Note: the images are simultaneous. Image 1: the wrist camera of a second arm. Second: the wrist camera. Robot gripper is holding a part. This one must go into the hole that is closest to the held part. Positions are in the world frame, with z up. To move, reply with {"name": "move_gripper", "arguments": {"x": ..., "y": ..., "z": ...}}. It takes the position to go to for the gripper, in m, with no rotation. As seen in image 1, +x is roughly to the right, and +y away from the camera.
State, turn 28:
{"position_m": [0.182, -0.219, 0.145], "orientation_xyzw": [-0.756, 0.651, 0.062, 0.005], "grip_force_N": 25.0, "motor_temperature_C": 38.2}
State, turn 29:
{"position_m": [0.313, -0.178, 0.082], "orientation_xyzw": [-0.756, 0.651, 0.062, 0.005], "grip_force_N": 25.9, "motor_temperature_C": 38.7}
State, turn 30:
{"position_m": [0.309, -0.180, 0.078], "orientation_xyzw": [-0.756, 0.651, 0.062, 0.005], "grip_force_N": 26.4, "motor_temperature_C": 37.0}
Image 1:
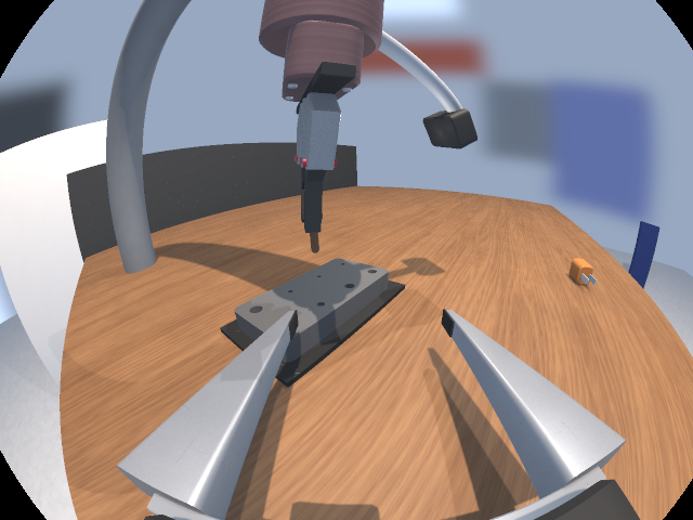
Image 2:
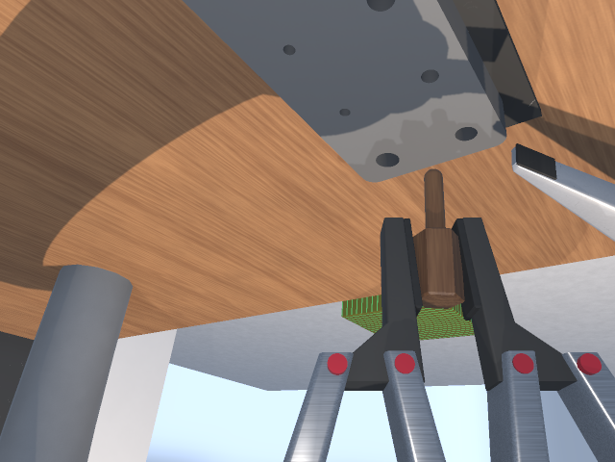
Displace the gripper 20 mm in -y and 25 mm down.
{"name": "move_gripper", "arguments": {"x": 0.309, "y": -0.200, "z": 0.053}}

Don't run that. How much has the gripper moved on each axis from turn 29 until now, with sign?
[-0.004, -0.002, -0.004]

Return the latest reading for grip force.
26.4 N
